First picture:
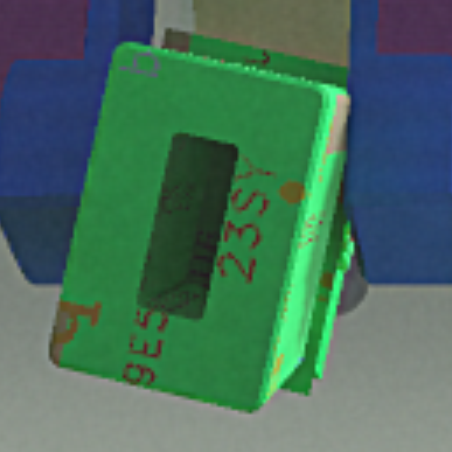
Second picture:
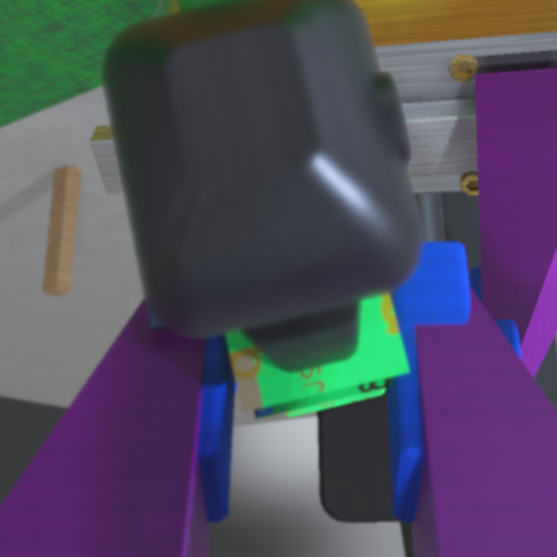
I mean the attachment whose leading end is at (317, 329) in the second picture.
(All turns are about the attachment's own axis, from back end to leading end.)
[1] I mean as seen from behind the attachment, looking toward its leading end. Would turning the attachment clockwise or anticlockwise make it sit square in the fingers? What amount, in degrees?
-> 13 degrees clockwise
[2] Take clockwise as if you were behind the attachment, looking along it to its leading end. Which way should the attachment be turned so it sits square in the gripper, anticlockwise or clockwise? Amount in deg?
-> 13 degrees clockwise
